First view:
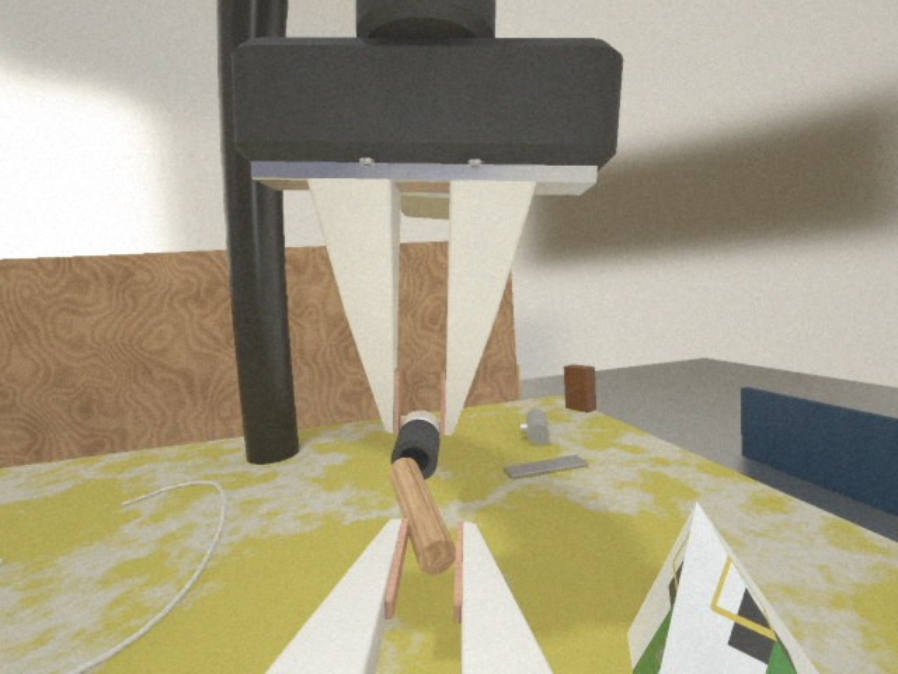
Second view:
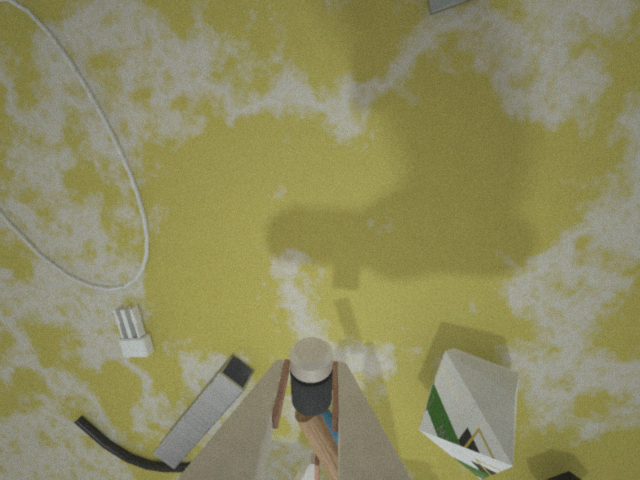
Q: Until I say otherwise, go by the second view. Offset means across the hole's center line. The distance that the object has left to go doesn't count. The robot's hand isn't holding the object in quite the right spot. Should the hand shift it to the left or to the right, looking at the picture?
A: It should shift it to the right.

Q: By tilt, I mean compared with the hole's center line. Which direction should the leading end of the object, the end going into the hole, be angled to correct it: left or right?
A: right

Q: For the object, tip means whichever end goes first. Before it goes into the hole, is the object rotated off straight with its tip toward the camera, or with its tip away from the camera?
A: It's rotated with its tip away from the camera.

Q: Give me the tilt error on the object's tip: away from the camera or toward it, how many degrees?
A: Away from the camera, 3.2°
